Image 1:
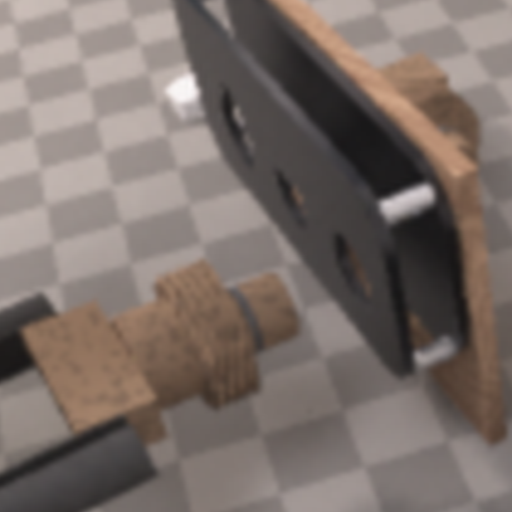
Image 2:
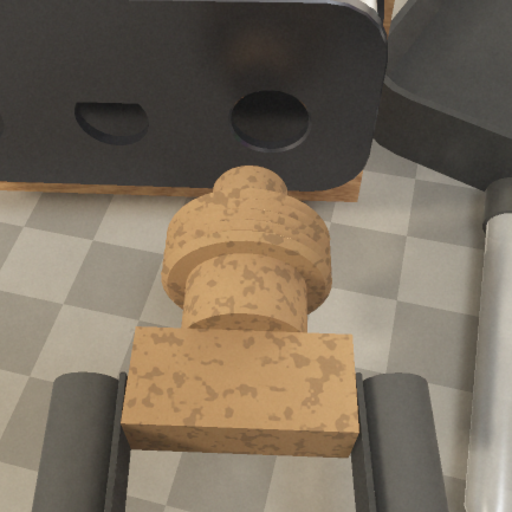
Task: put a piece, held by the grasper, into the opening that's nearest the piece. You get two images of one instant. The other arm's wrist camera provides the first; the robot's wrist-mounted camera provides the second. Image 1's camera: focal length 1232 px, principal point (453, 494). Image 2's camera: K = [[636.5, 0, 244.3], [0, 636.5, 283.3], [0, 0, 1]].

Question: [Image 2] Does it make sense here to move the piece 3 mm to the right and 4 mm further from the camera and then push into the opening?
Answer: Not yet. That move goes the wrong way. Tilt the piece's back end 3 degrees further from the camera, pivoting on its tip. Shift the piece 3 mm to the right and 4 mm nearer to the camera. Then push it straight in.
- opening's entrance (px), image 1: (351, 270)
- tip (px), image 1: (285, 303)
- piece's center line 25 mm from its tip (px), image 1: (185, 344)
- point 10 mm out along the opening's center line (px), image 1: (312, 287)
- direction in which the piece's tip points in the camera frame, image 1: [0.86, -0.42, 0.29]
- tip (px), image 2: (250, 191)
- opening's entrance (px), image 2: (269, 123)
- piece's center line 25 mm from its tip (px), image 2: (246, 287)
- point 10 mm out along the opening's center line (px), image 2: (267, 156)
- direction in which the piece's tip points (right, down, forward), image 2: [0.04, -0.83, 0.56]
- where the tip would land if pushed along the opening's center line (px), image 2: (254, 136)
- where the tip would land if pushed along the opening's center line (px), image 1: (348, 277)
